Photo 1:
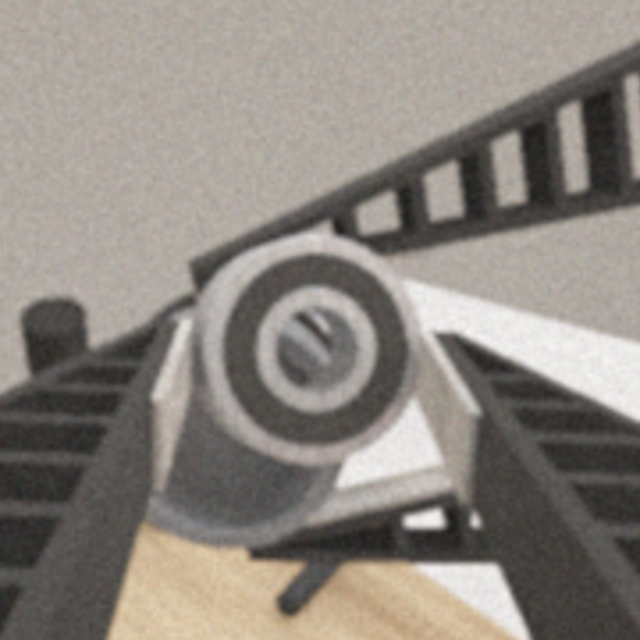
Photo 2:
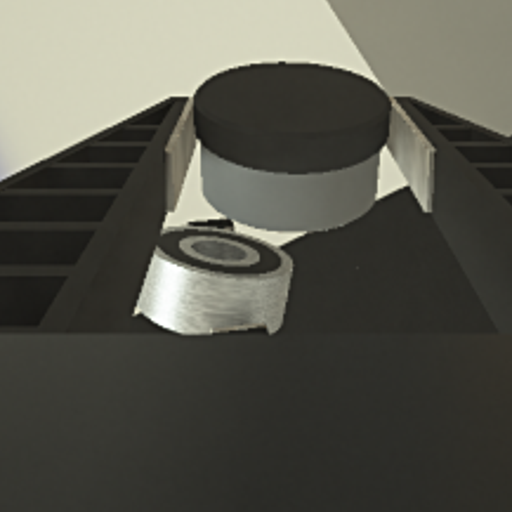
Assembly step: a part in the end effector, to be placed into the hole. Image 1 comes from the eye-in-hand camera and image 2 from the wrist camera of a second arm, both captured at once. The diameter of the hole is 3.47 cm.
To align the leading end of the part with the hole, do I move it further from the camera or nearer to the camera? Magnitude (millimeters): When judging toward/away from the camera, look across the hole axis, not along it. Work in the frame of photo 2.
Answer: 14 mm further
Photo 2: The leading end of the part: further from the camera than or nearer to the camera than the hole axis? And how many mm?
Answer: 14 mm nearer
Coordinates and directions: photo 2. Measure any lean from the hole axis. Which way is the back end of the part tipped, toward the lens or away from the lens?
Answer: Toward the lens
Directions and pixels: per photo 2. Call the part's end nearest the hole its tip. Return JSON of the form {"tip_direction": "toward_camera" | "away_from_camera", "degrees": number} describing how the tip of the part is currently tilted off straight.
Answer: {"tip_direction": "away_from_camera", "degrees": 16}
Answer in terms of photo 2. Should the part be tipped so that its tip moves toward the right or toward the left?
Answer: Its tip should move toward the left.
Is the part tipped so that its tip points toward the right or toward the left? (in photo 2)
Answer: Its tip points toward the right.
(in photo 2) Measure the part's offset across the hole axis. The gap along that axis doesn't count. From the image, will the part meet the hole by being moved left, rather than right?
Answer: No
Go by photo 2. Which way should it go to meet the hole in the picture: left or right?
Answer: Right
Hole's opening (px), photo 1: x=228, y=436
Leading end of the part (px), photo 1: x=293, y=347
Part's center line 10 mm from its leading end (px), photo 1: x=310, y=349
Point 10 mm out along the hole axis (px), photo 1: x=225, y=456
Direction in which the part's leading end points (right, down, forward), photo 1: [-0.25, 0.00, 0.97]
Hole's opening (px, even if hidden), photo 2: x=288, y=186
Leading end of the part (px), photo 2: x=219, y=250
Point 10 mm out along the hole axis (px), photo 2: x=287, y=222
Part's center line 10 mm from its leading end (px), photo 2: x=211, y=292
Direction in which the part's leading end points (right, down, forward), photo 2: [0.18, -0.98, -0.10]
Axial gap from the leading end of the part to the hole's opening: 9 mm
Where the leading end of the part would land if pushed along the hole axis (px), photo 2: x=219, y=215
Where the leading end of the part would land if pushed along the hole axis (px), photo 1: x=292, y=335
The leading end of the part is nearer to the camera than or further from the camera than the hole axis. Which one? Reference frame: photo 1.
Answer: Nearer
